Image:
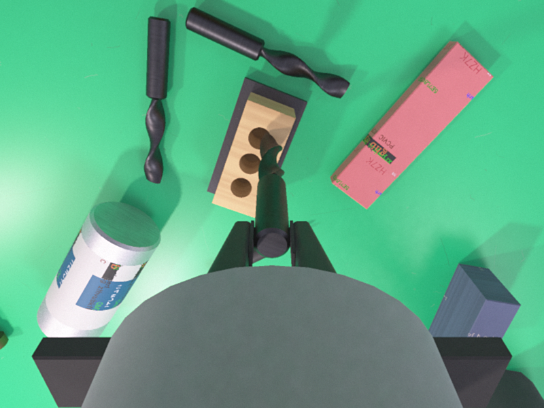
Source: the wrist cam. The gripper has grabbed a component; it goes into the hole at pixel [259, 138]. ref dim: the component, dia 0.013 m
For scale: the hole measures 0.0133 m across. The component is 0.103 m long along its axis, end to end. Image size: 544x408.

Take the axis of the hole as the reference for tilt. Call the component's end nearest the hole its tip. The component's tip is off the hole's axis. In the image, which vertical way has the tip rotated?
Up
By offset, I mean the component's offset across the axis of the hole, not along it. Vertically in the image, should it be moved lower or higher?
Higher
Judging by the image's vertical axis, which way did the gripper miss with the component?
Down
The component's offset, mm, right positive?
7 mm
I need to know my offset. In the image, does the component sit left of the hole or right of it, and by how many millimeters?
Right of it, 7 mm
